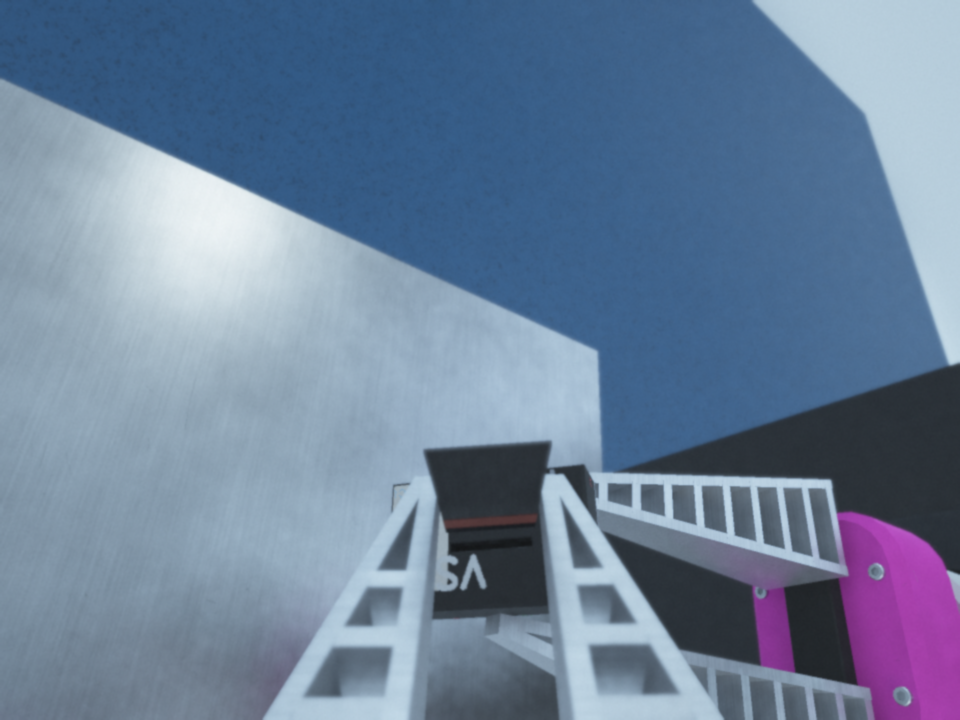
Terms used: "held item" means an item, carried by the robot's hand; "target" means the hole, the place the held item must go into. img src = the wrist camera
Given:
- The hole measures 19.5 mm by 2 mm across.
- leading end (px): [490, 527]
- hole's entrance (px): [490, 544]
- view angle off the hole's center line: 21°
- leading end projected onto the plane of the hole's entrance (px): [509, 542]

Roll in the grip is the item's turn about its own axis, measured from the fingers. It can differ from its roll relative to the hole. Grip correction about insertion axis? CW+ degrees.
+3°

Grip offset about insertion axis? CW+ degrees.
-3°

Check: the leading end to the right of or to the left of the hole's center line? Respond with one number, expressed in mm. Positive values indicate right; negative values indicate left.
5

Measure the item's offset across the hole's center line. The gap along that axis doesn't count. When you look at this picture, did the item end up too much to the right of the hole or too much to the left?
right

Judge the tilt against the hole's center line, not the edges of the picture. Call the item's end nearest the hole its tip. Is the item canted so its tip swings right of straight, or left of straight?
Left

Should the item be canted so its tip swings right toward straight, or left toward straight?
Right

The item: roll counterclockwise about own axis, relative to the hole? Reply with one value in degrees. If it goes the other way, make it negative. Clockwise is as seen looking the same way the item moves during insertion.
3

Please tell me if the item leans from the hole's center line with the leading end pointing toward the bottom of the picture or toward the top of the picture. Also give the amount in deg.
0°
